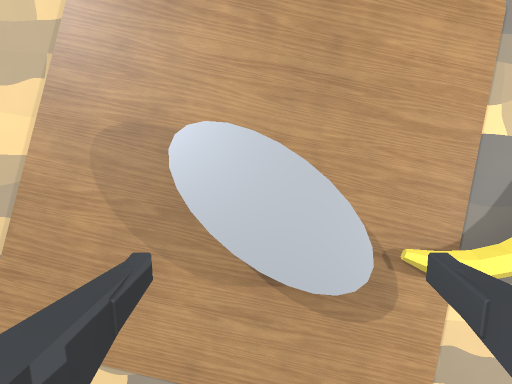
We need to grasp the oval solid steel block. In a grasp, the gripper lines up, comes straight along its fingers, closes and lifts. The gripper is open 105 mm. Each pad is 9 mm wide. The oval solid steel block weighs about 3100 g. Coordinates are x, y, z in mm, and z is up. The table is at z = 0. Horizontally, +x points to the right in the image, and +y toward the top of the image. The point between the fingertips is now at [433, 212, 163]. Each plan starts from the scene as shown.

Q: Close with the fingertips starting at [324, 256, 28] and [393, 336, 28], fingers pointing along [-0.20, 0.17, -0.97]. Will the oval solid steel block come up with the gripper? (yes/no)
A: no

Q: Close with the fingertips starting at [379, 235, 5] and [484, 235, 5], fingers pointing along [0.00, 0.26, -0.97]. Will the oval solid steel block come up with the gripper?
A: No.

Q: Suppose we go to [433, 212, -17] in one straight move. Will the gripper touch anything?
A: Yes

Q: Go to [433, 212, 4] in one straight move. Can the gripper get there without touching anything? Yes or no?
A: No

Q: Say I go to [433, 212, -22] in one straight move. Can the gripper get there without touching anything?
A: No.
